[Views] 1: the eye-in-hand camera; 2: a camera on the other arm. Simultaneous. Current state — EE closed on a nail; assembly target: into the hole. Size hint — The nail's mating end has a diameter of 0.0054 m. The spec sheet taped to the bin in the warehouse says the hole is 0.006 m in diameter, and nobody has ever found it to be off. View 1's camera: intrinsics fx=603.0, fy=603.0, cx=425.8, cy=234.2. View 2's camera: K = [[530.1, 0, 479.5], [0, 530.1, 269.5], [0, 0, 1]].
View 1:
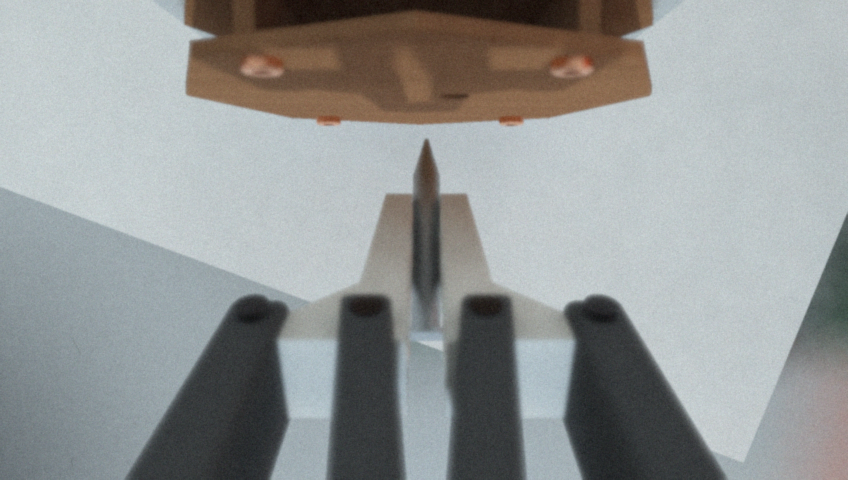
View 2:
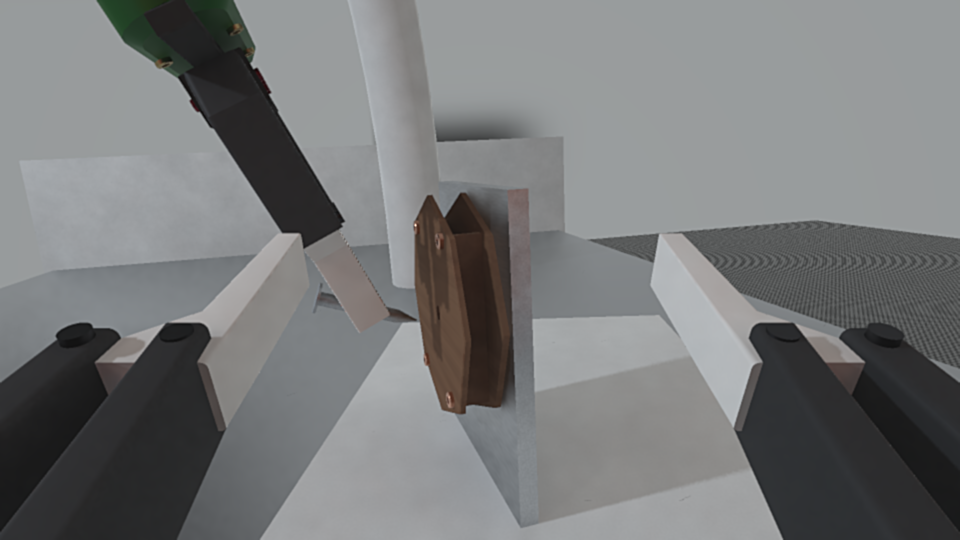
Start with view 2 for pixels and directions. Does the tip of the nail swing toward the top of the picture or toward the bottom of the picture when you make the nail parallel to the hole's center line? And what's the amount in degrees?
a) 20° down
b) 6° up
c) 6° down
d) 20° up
d

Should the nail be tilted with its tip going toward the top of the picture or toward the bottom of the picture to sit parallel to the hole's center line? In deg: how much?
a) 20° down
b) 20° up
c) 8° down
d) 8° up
b

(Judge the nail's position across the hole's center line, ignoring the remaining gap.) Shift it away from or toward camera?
Toward

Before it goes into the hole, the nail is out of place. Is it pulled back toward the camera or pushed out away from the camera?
Pushed out

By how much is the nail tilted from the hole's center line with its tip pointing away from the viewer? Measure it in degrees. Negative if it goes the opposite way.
6

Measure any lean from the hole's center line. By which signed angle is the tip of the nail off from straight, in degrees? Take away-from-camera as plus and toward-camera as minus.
+6°

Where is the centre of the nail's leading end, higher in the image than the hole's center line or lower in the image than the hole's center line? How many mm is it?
lower, 1.9 mm
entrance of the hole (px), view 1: [454, 96]
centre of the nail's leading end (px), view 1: [426, 139]
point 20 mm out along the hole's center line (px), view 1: [454, 198]
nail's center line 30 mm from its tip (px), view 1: [426, 283]
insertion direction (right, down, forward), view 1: [0.00, -1.00, -0.06]
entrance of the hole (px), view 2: [438, 312]
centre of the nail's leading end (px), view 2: [416, 320]
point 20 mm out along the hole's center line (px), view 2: [387, 319]
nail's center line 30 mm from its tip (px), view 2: [342, 303]
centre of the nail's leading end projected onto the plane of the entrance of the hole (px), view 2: [435, 317]
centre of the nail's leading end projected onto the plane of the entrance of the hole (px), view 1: [426, 99]

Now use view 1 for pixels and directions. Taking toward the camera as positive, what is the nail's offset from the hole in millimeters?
-3.5 mm

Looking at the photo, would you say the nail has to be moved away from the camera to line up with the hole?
No
